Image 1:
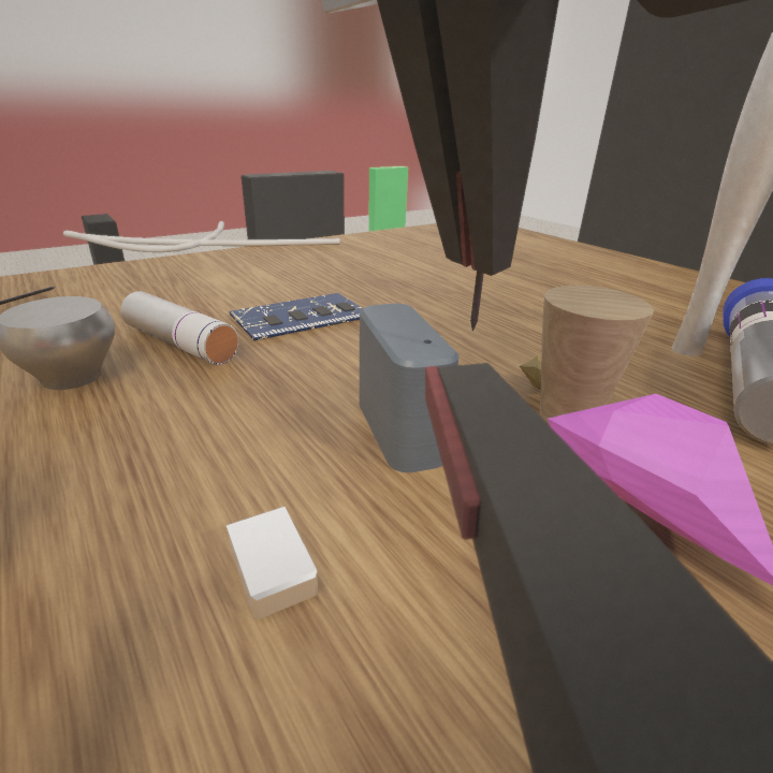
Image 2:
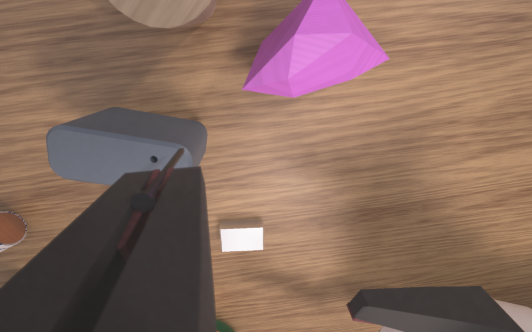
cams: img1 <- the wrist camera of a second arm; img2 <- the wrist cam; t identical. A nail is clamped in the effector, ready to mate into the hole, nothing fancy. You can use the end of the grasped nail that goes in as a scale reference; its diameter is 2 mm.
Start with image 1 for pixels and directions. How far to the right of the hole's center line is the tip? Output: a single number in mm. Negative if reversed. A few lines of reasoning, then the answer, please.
Tip at (472, 331), hole at (427, 341)
Gap along the axis ≈ 7.2 mm
Pushed straight in, it lands at (469, 354)
Its miss has a component of 43.1 px to the right
Scale that way ≈ 3.46 px/mm
Offset = 43.1 / 3.46 = 12.5 mm
Answer: 12.5
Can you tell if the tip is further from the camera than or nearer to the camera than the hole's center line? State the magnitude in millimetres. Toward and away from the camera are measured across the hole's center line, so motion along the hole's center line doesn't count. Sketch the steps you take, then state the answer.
Image 1: tip at (472, 331), hole at (427, 341)
Image 2: tip at (183, 148), hole at (153, 159)
Let g be the gap along the axis, d the offset away from image 1's camera, and s the offset to the right in image 1
s ≈ 12.5 mm
In image 1 it looks 3.8 mm out along the axis: 0.91 g + 0.41 d - 0.02 s = 3.8
In image 2 it looks 4.1 mm across the axis (right is positive): -0.99 d - 0.17 s = 4.1
Solving: g = 7.3 mm, d = -6.3 mm
Answer: 6.3 mm nearer
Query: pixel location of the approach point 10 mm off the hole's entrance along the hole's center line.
(430, 310)
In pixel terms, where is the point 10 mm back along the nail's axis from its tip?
(477, 296)
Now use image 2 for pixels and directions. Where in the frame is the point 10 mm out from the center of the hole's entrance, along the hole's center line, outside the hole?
(142, 170)
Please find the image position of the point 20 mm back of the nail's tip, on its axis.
(164, 173)
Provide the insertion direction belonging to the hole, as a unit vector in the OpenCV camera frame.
[-0.06, -0.38, 0.92]
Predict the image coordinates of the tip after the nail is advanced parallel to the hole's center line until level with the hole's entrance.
(188, 141)
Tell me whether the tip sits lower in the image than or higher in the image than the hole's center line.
higher
